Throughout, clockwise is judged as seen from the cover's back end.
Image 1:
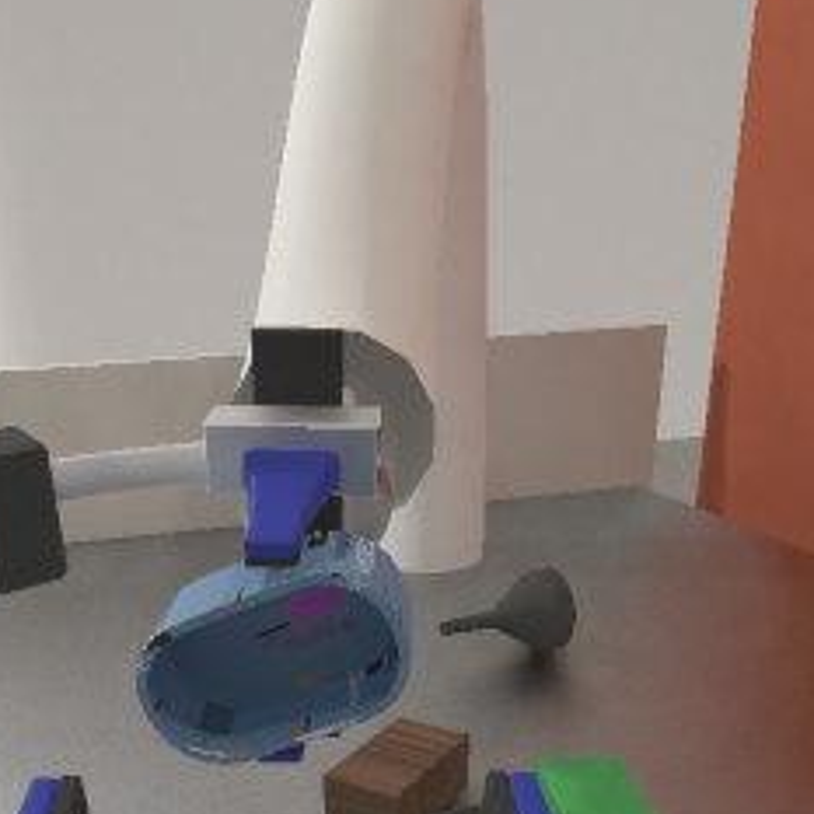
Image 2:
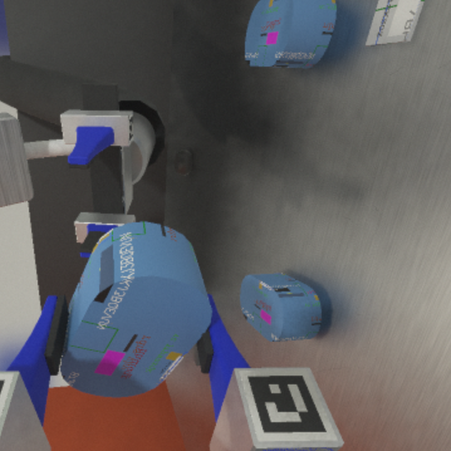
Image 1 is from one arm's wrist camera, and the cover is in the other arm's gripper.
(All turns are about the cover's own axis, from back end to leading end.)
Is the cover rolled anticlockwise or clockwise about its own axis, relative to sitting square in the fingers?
Clockwise
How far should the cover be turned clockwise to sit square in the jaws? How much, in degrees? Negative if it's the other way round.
-24
